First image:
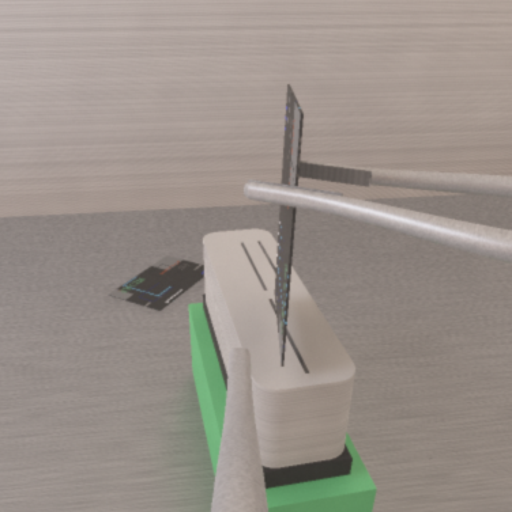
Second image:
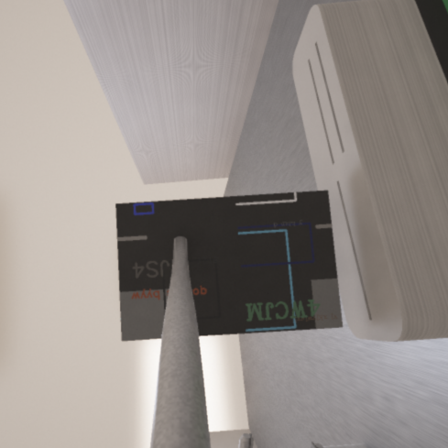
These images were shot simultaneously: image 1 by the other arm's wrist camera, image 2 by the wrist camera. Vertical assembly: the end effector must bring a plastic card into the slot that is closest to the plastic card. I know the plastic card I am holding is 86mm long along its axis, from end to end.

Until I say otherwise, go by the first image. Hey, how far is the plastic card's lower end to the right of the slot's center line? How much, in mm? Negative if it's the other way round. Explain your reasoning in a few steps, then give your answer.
Tip at [278, 326], slot at [286, 332]
Gap along the axis ≈ 5.7 mm
Pushed straight in, it lands at [278, 337]
Its miss has a component of 8.6 px left
Scale that way ≈ 2.47 px/mm
Offset = 8.6 / 2.47 = 3.5 mm
Answer: -3.5
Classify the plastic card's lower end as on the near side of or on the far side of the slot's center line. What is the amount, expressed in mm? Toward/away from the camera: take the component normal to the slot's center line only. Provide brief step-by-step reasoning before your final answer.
The first image: tip at [278, 326], slot at [286, 332]
The second image: tip at [335, 257], slot at [353, 245]
Let g be the gap along the axis, d the offset away from the first image's camera, and s the offset to the right in the first image
s ≈ -3.5 mm
In the first image it looks 2.3 mm out along the axis: 0.83 g + 0.56 d + 0.01 s = 2.3
In the second image it looks 3.9 mm across the axis (down is positive): -0.99 d + 0.11 s = 3.9
Solving: g = 5.7 mm, d = -4.3 mm
Answer: 4.3 mm to the near side
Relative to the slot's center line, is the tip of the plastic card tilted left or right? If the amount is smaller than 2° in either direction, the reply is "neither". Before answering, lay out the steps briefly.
Tip at [278, 326]
50 mm back along its center line: [286, 205]
If it were straight, that would be at [283, 206]
The difference has a component of 3.0 px right
At about 2.88 px/mm, that's 3.0 / 2.88 = 1.0 mm
Its tail end leans asin(1.0 / 50) = 1° that way, so its tip points left
Answer: neither
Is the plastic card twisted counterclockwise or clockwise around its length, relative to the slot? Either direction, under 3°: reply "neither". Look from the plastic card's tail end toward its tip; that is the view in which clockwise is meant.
clockwise
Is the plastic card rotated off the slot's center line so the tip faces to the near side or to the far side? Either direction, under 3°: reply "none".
none
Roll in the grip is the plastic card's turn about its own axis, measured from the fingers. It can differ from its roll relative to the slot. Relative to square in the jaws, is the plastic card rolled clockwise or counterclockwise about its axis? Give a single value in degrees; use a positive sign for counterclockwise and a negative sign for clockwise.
26
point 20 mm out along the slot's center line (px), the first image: [289, 289]
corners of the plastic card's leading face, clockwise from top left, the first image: [274, 294], [276, 294], [283, 364], [280, 364]
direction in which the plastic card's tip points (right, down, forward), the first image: [-0.02, 0.86, 0.51]
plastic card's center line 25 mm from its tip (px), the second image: [272, 261]
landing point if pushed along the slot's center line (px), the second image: [349, 256]
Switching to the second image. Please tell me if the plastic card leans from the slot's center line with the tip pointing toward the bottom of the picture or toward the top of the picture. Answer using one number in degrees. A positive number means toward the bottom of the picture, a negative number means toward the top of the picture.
1
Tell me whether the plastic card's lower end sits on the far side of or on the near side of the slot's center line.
far side
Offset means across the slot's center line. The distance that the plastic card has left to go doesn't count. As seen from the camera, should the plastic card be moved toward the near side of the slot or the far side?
near
